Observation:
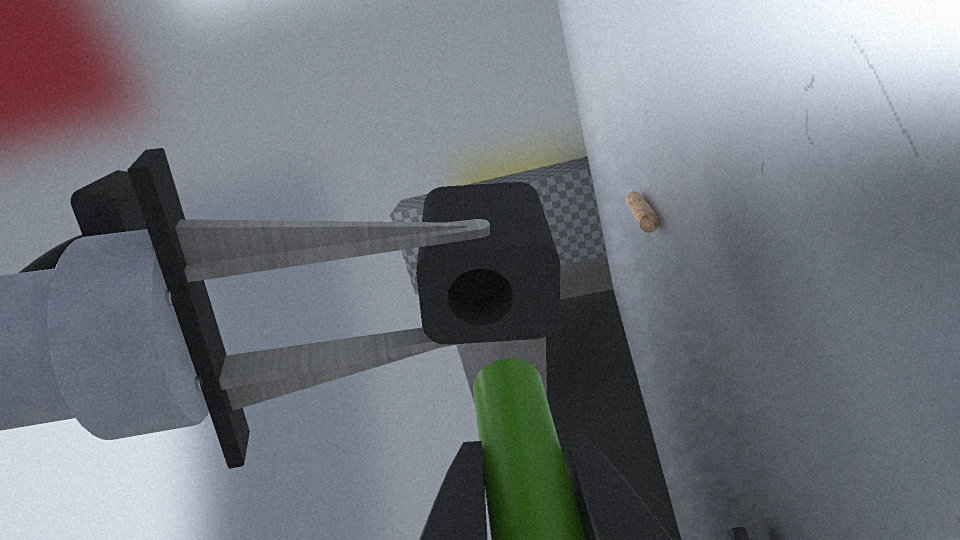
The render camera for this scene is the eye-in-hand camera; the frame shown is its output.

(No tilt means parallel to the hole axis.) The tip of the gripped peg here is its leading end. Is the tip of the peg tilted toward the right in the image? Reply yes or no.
no

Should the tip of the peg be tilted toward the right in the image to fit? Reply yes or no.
yes

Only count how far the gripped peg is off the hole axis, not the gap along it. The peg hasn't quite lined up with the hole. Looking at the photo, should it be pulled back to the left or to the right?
It should be pulled back to the left.

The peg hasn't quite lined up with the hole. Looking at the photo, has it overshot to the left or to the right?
It has overshot to the right.
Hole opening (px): (480, 297)
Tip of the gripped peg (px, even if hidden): (506, 381)
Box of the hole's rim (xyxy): [447, 268, 513, 325]
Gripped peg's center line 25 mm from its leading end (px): (519, 445)
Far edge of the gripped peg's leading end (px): (508, 402)
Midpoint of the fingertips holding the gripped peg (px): (524, 461)
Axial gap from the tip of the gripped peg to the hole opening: 47.9 mm
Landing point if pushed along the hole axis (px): (496, 295)
